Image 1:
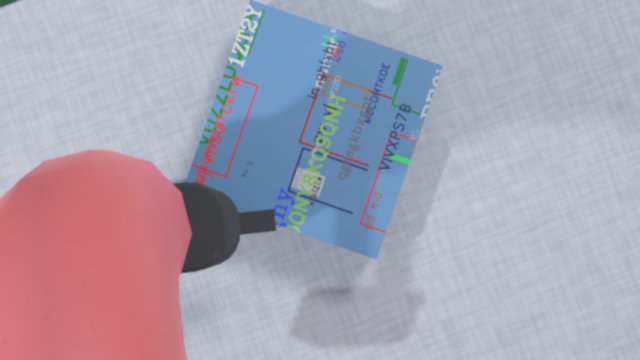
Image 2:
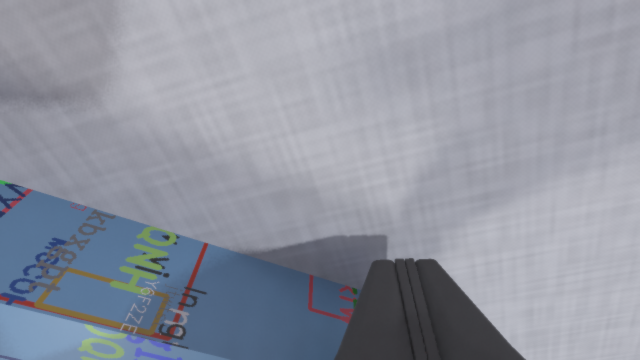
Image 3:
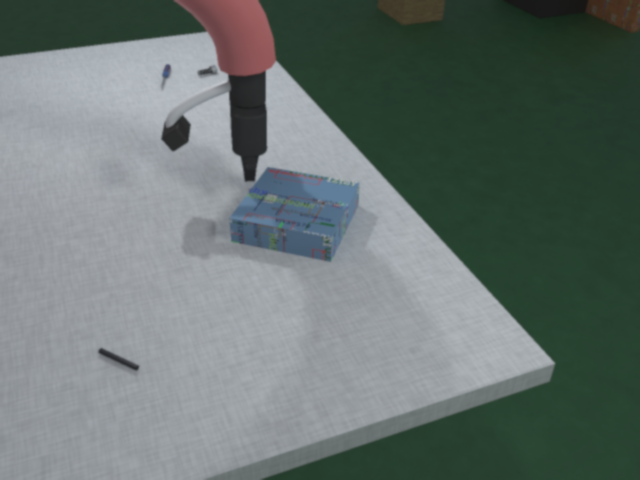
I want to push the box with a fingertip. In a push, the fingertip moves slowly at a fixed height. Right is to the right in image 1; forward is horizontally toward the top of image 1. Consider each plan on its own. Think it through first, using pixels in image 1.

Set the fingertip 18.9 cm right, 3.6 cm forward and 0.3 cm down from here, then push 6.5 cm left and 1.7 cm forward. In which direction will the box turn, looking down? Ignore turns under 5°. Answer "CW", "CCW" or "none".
Center of mass: (313, 131)
Path: (474, 176) to (373, 150)
Looking along the push, its line passes 0.2 cm left of the center of mass.
That leaves almost no lever to turn it.
Answer: none

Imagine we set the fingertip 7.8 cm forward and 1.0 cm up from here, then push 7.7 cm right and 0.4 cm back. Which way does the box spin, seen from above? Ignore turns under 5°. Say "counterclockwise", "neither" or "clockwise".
Center of mass: (313, 131)
Path: (180, 108) to (301, 115)
Looking along the push, its line passes 0.9 cm left of the center of mass.
Pushing on the left turns it clockwise.
Answer: clockwise

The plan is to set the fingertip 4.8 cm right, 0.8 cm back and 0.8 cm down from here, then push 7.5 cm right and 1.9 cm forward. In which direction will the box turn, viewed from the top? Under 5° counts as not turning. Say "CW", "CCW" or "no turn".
Center of mass: (313, 131)
Path: (258, 243) to (372, 214)
Looking along the push, its line passes 6.1 cm right of the center of mass.
Pushing on the right turns it counterclockwise.
Answer: CCW

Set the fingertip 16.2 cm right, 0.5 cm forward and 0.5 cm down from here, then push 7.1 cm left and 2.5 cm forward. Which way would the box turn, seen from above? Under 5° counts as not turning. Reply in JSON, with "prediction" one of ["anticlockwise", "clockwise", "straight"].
Center of mass: (313, 131)
Path: (432, 224) to (322, 186)
Looking along the push, its line passes 3.1 cm left of the center of mass.
Pushing on the left turns it clockwise.
Answer: {"prediction": "clockwise"}

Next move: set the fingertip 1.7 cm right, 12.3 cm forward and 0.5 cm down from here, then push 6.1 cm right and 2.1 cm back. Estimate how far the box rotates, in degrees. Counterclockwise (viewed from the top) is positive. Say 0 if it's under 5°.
Center of mass: (313, 131)
Path: (210, 43) to (303, 75)
Looking along the push, its line passes 3.4 cm left of the center of mass.
Pushing on the left turns it clockwise.
Answer: -26
